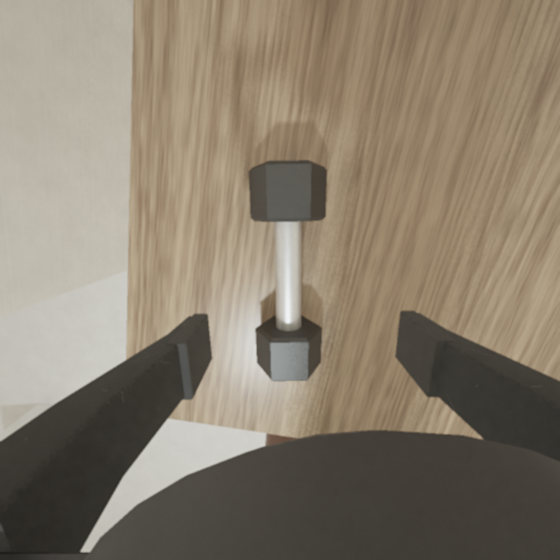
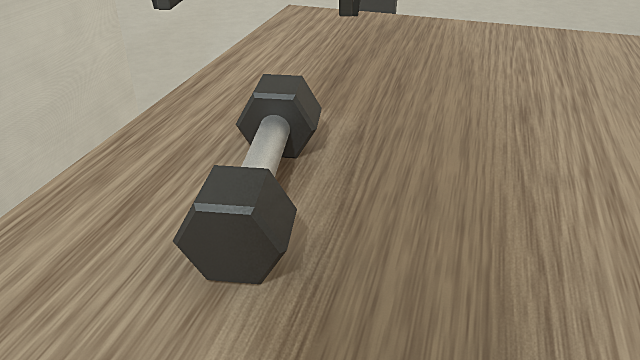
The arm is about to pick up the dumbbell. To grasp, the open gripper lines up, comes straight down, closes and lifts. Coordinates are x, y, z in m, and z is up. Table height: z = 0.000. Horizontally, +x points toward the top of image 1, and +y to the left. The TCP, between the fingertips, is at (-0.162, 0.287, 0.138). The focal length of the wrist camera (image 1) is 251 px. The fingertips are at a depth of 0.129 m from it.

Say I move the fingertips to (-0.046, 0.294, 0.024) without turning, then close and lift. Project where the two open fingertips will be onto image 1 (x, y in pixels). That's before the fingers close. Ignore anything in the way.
(230, 146) and (345, 144)

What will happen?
The fingers miss it, and close on air.

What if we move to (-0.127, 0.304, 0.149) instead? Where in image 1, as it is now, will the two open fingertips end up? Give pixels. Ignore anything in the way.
(159, 276) and (379, 272)

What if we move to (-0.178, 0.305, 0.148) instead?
(171, 376) and (365, 374)
